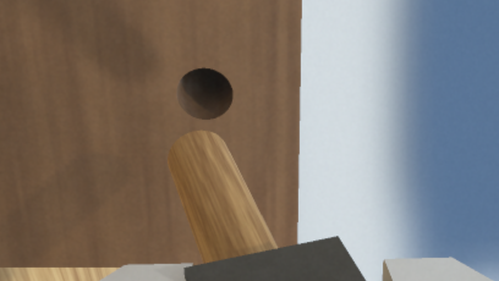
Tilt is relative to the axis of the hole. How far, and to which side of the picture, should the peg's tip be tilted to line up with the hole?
17° to the right

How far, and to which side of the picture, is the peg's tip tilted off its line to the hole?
17° to the left

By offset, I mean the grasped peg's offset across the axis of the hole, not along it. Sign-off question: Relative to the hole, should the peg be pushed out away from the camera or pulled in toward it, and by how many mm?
In toward the camera, 2.8 mm

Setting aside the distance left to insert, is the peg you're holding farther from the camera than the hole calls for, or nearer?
Farther
